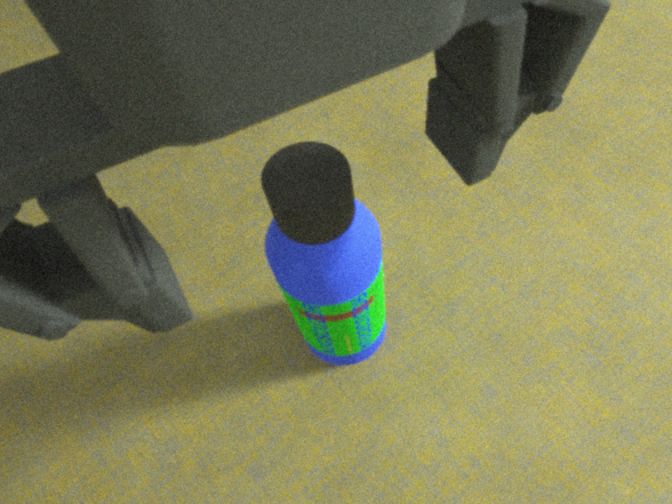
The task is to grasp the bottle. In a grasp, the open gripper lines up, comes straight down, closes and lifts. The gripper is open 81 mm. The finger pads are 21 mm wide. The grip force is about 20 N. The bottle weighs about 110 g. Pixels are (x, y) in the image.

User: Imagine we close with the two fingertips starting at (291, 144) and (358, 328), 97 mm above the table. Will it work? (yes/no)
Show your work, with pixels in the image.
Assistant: Way in: clear.
The fingers overlap it by 21 mm from their tips.
Width at the pads: 29 mm
Once gripped, the pads press on it about 15° from head-on.
Weight: about 110 g
Center of mass: (333, 279), 1 mm horizontally from the middle of where it's gripped
The pads can hold that.
Answer: yes
